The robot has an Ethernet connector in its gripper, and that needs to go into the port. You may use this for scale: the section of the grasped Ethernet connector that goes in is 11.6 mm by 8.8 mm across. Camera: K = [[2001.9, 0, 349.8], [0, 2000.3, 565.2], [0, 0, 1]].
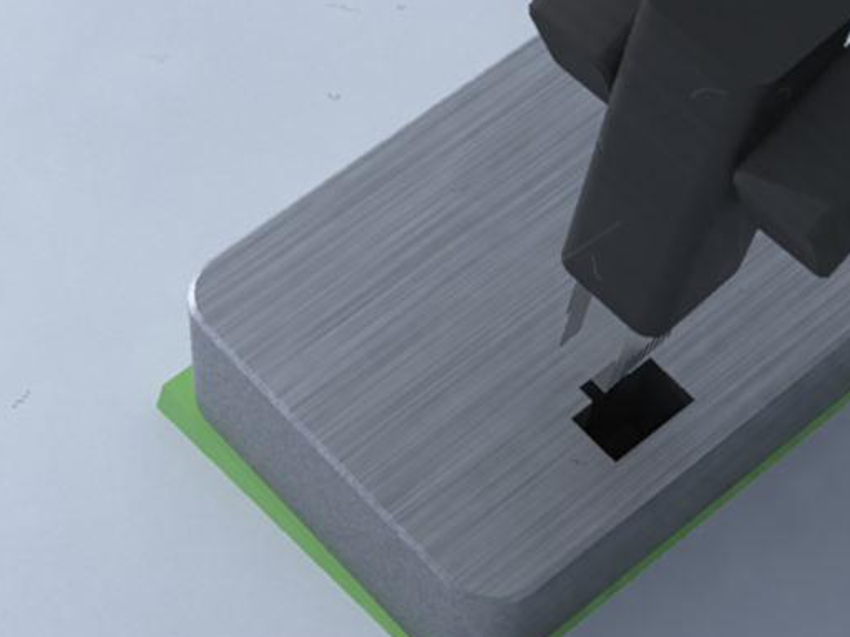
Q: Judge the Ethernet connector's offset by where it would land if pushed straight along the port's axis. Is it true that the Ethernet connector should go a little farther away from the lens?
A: No

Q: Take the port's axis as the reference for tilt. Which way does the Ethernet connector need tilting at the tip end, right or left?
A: Right

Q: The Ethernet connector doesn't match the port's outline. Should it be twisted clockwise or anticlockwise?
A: clockwise

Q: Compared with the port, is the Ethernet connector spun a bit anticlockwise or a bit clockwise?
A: anticlockwise

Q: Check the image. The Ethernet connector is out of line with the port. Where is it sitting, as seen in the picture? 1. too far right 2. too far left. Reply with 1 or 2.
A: 2

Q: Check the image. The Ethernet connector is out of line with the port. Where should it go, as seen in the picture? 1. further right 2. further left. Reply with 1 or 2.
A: 1

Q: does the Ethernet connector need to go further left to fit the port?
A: no

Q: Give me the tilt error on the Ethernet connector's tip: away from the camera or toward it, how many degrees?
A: Away from the camera, 2°

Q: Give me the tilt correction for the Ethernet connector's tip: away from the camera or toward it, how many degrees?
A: Toward the camera, 2°
